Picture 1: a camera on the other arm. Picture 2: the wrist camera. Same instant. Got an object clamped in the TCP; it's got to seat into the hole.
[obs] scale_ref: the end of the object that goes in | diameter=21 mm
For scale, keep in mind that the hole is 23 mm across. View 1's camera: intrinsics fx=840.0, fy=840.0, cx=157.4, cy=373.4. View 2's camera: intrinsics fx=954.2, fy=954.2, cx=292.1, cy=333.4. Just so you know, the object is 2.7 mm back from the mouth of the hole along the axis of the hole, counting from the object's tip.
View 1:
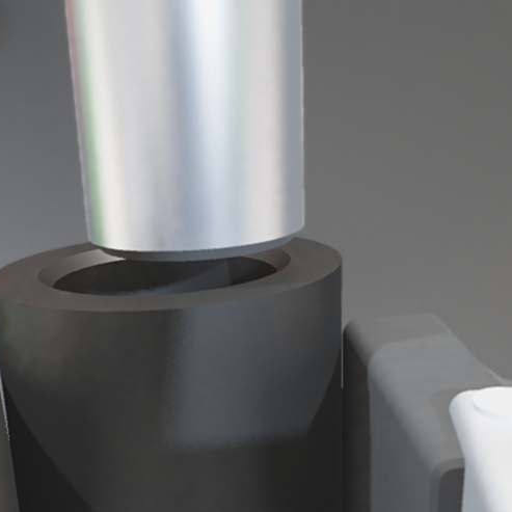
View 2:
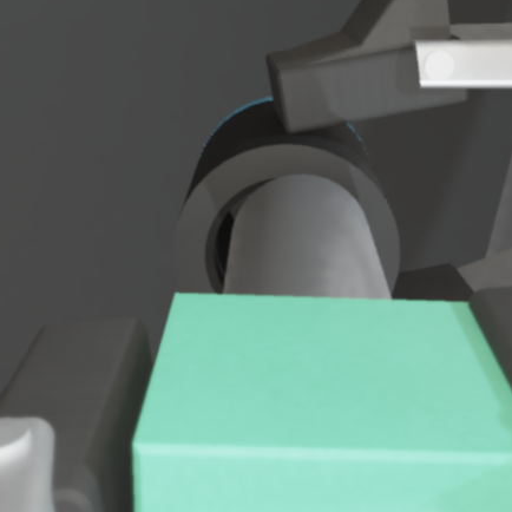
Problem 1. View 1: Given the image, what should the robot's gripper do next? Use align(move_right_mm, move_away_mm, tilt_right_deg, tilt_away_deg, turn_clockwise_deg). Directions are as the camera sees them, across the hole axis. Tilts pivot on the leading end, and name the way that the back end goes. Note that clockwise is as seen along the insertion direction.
align(-3.4, 2.6, 0, 0, 0)
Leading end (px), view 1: [196, 240]
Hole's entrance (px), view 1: [163, 264]
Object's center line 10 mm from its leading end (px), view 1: [190, 135]
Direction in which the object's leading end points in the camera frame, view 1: [0.07, 0.94, 0.33]
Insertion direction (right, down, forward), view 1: [0.07, 0.94, 0.33]
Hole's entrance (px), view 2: [286, 257]
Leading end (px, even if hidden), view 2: [300, 240]
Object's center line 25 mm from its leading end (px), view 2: [305, 297]
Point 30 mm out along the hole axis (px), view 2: [289, 331]
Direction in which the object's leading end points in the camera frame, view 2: [-0.02, -0.39, 0.92]
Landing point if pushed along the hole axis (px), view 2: [300, 235]
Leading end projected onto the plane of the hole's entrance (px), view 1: [197, 267]
